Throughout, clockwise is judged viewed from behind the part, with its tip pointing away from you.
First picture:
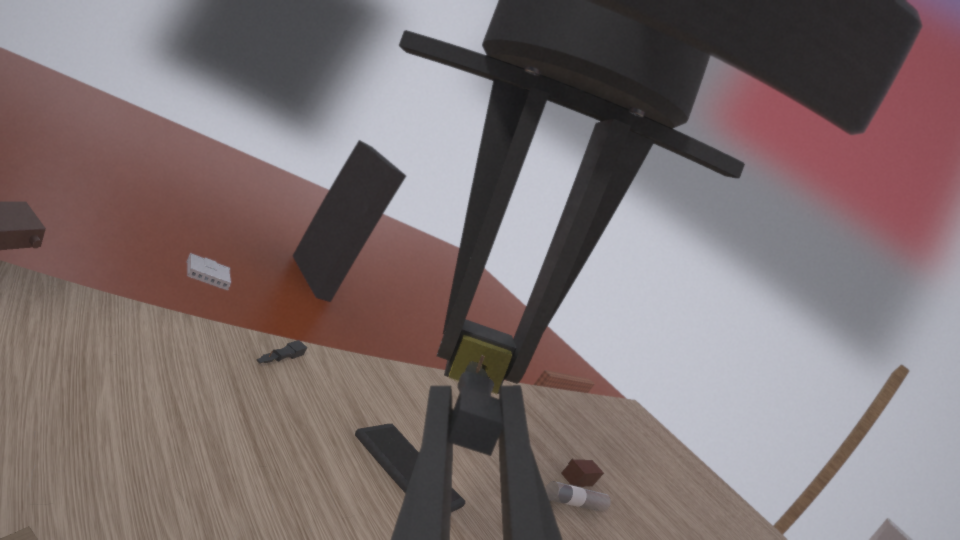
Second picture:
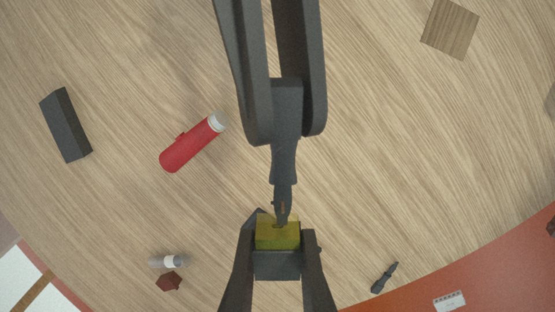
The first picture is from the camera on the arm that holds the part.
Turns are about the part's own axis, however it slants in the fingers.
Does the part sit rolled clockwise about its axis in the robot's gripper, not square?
yes

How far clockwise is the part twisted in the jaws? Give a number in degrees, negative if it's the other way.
+20
